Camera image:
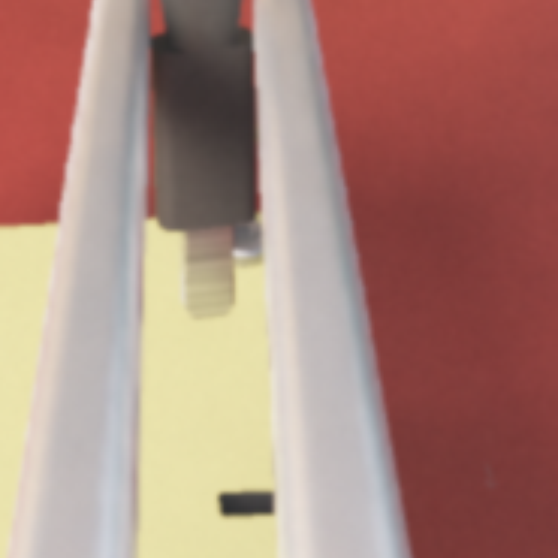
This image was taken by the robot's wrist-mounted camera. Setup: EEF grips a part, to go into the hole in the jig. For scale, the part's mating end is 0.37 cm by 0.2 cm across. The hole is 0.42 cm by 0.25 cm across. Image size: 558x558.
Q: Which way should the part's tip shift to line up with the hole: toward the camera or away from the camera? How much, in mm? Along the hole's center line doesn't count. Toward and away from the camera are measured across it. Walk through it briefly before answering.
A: Tip at (208, 312), hole at (247, 503)
Gap along the axis ≈ 11.6 mm
Pushed straight in, it lands at (206, 428)
Its miss has a component of 73.7 px away from the camera
Scale that way ≈ 9.92 px/mm
Offset = 73.7 / 9.92 = 7.4 mm
So: Toward, 7.4 mm

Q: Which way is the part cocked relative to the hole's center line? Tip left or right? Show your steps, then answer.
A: Tip at (208, 312)
20 mm back along its center line: (203, 67)
If it were straight, that would be at (210, 90)
The difference has a component of 8.6 px left
At about 14.66 px/mm, that's 8.6 / 14.66 = 0.6 mm
Its upper end leans asin(0.6 / 20) = 2° that way, so its tip points right
So: Right

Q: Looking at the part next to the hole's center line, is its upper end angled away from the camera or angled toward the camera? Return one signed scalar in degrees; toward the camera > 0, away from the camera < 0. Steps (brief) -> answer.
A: If it were straight, the part would be seen about 48° from end-on
It's seen about 56° from end-on
Its upper end leans 56 - 48 = 8° away from the camera, so its tip points toward the camera
So: -8

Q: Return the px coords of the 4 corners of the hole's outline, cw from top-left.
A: (216, 492), (273, 488), (278, 515), (220, 518)

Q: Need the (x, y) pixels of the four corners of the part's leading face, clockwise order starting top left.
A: (188, 309), (223, 305), (228, 315), (192, 320)

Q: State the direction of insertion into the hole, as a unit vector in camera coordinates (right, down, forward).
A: [0.03, 0.84, 0.54]

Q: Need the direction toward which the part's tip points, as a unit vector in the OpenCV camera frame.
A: [0.05, 0.91, 0.41]

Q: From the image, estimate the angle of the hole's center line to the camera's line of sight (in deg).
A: 43°
